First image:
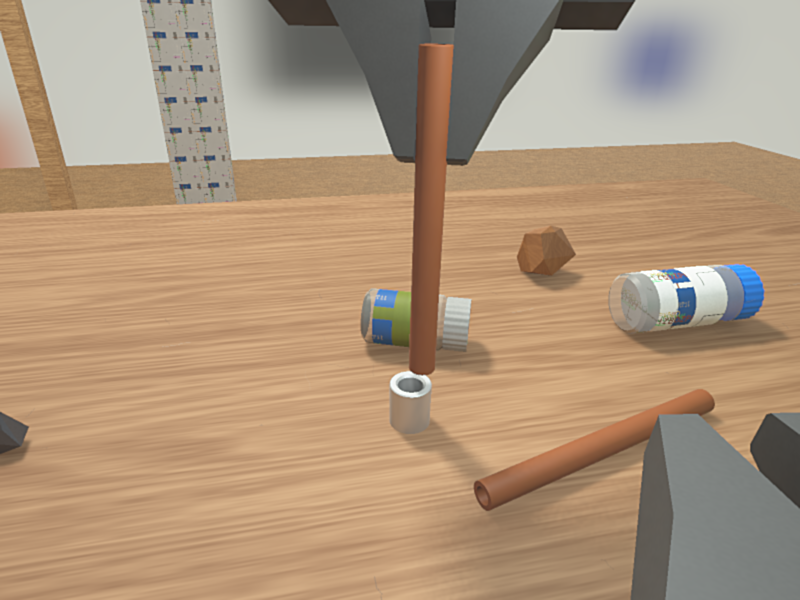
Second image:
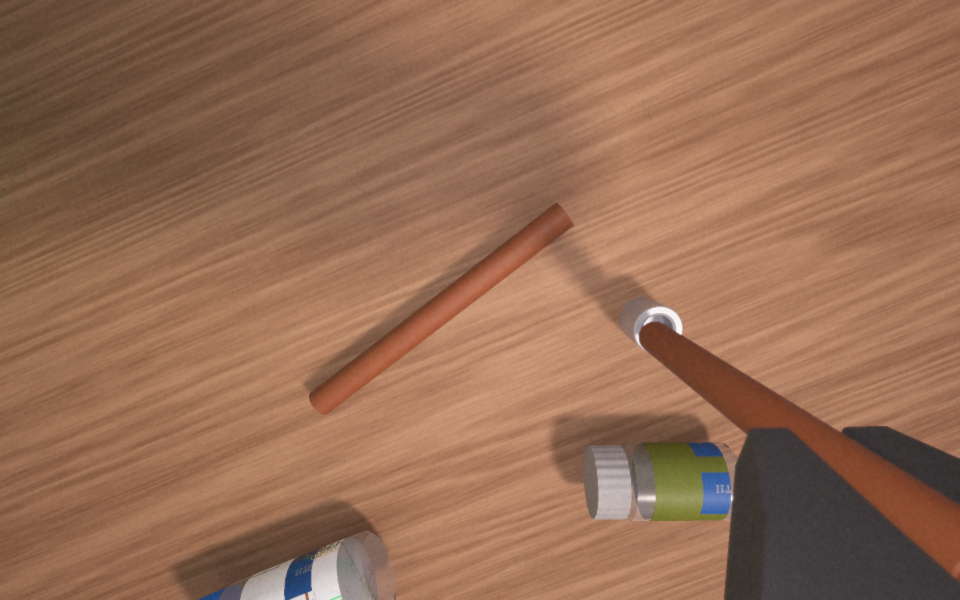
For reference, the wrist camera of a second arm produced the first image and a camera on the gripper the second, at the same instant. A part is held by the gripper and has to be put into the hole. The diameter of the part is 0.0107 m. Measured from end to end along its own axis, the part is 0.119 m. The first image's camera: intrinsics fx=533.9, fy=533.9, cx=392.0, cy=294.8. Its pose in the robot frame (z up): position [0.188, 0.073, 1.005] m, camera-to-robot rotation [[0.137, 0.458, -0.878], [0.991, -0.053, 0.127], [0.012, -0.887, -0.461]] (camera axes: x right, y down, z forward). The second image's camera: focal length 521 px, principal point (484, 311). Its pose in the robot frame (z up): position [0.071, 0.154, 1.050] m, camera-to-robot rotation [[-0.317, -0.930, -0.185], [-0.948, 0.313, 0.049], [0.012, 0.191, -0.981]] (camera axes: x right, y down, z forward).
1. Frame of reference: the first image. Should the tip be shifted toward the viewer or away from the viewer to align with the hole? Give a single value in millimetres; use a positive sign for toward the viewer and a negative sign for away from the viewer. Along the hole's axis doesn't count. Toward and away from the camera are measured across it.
-0.2

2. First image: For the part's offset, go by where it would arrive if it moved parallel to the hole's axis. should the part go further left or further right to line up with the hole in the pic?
further left

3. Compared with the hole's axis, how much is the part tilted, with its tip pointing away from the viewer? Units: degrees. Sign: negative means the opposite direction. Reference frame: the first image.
0.0

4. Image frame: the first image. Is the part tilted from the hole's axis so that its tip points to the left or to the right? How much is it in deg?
0.0°
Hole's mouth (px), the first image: (410, 383)
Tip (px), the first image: (421, 367)
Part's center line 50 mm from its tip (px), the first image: (426, 254)
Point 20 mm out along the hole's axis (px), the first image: (412, 342)
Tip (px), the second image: (654, 336)
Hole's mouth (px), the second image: (658, 330)
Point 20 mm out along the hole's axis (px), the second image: (679, 344)
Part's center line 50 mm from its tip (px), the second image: (721, 385)
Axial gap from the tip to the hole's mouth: 8.1 mm
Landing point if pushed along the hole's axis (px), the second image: (646, 331)
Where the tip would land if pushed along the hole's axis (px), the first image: (421, 384)
